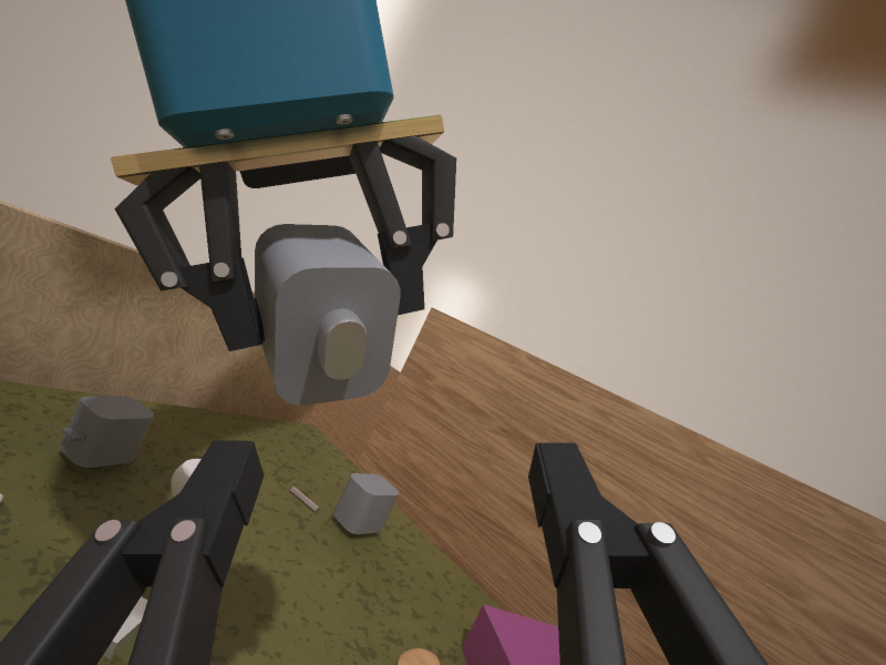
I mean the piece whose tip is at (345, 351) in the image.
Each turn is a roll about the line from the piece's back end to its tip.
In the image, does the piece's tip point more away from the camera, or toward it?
Toward
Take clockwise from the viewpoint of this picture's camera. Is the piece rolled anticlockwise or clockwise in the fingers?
Clockwise
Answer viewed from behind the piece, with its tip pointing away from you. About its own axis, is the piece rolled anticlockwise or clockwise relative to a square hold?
Anticlockwise
